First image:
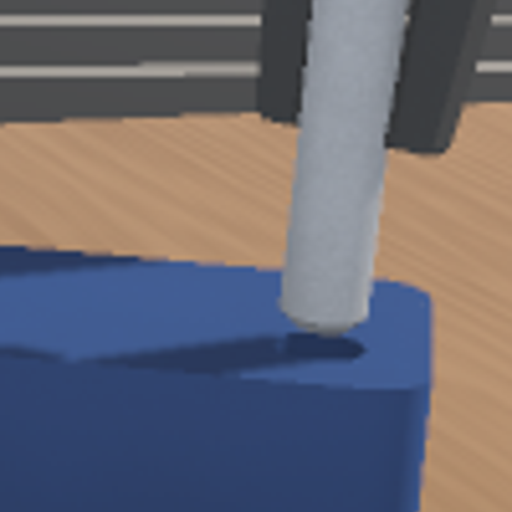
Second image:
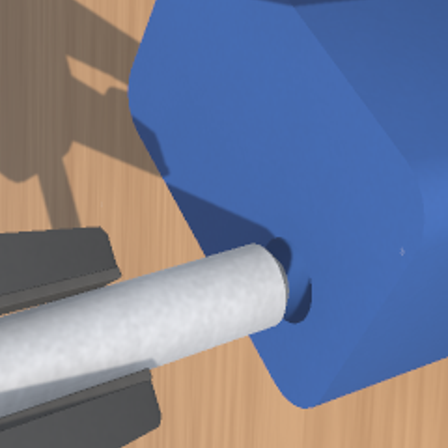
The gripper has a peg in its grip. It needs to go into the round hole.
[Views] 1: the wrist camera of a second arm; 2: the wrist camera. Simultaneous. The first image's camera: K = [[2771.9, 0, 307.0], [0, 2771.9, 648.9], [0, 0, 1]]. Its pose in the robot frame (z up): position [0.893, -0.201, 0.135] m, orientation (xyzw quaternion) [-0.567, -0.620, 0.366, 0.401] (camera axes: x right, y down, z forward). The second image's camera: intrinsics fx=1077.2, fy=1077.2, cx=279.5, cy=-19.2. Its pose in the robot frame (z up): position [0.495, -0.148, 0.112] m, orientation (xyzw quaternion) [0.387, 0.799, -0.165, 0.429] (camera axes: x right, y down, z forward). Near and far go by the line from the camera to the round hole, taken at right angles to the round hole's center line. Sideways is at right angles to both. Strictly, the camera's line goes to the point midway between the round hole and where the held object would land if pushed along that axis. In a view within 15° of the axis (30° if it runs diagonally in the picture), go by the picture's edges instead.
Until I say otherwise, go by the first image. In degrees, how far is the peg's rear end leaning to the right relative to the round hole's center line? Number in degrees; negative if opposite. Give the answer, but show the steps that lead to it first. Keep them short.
Leading end at (321,325)
30 mm back along its center line: (352,59)
If it were straight, that would be at (345,58)
The difference has a component of 7.9 px to the right
At about 9.3 px/mm, that's 7.9 / 9.3 = 0.8 mm
Its rear end leans asin(0.8 / 30) = 2° that way, so its leading end points to the left
So: 2

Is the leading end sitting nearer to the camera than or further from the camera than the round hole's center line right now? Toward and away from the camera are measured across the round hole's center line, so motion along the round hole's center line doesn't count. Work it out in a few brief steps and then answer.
The first image: leading end at (321,325), round hole at (319,346)
The second image: leading end at (272,281), round hole at (286,280)
Let g be the gap along the axis, d the offset away from the first image's camera, and s the offset to the right in the first image
s ≈ 0.1 mm
In the first image it looks 2.4 mm out along the axis: 0.95 g + 0.31 d = 2.4
In the second image it looks 1.6 mm out along the axis: 0.84 g - 0.48 d - 0.26 s = 1.6
Solving: g = 2.3 mm, d = 0.7 mm
So: further
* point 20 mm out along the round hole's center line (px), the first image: (334,171)
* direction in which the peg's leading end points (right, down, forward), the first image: [-0.11, 0.90, 0.42]
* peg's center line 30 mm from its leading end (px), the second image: (40,355)
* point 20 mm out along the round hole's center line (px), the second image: (140,321)
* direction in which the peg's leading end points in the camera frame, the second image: [0.80, -0.09, 0.59]
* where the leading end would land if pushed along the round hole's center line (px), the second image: (288,276)
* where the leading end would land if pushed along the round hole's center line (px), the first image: (319,344)

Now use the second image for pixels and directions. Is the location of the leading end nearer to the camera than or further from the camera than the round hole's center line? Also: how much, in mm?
nearer, 0.7 mm
